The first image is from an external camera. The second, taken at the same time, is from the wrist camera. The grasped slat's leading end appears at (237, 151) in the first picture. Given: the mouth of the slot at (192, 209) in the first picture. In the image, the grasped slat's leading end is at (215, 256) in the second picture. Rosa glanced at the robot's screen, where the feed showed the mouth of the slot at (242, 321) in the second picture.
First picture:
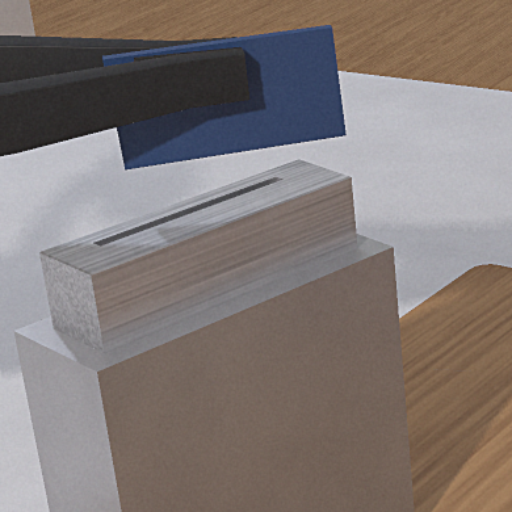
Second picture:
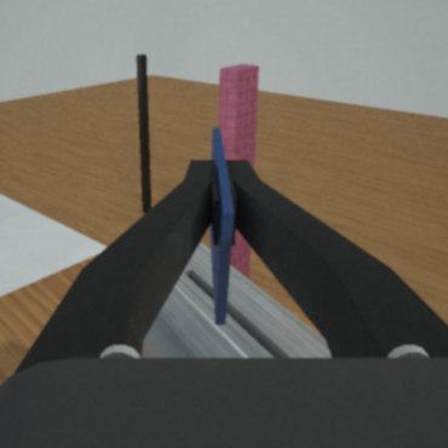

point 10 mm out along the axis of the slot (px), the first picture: (187, 178)
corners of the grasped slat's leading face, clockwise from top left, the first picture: (124, 166), (344, 132), (346, 135), (125, 170)
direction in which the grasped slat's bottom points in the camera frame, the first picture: [0.04, 0.86, 0.52]
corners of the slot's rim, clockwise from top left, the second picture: (182, 272), (191, 269), (328, 392), (317, 398)
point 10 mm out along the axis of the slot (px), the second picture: (243, 294)
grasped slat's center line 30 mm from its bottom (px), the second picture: (220, 175)
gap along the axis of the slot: 14.0 mm
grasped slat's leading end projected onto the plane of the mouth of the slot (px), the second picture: (214, 291)
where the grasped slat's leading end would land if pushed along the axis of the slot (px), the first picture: (242, 193)
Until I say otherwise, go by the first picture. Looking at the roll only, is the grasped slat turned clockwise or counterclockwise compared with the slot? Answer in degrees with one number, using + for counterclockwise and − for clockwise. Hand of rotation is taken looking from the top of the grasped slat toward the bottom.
-31.8
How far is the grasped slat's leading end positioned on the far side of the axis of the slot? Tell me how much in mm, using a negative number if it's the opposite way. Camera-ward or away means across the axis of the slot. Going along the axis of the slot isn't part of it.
9.3
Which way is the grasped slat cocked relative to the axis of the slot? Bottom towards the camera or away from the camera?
away
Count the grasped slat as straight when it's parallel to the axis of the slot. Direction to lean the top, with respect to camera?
Away from the camera.
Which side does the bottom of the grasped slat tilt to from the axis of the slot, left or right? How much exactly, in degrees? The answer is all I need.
right, 2.3 degrees
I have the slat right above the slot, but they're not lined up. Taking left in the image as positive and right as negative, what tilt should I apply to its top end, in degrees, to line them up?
-2.3°
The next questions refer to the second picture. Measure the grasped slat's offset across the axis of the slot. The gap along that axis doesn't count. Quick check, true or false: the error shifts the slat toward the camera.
False
